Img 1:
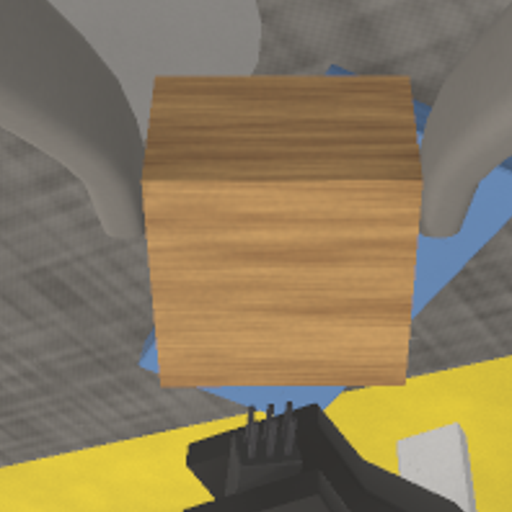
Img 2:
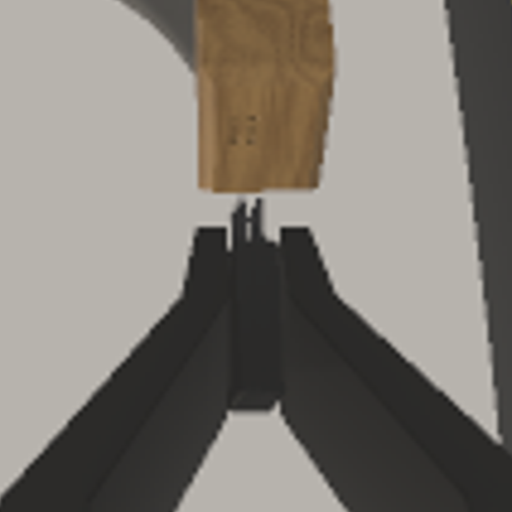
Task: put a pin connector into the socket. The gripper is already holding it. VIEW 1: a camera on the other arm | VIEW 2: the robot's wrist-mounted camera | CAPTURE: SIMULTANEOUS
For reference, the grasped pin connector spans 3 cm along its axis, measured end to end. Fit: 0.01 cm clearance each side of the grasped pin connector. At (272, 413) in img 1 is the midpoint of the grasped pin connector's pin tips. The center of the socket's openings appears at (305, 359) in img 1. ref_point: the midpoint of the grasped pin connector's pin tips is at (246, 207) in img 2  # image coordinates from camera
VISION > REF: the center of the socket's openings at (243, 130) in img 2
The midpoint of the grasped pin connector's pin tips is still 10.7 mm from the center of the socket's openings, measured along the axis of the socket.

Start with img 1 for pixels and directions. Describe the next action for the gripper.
Tilt the pin connector's rear end 6 deg to the right, pivoting on its leading end. Twist it 11 deg anticlockwise, as seen from its rear end. Move the pin connector 4.2 mm to the right. Then slide it straight in.

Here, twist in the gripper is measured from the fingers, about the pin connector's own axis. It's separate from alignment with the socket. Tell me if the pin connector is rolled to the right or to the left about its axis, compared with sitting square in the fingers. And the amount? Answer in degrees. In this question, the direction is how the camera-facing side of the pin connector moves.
Right, 11 deg
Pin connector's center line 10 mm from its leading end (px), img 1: (265, 459)
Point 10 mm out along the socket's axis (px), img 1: (304, 410)
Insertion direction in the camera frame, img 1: [0.01, -0.77, -0.64]
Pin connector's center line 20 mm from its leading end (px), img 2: (253, 334)
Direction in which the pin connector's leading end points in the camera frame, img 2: [-0.03, -0.84, 0.54]
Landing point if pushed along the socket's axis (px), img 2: (243, 148)
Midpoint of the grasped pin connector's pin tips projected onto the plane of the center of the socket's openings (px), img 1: (272, 358)
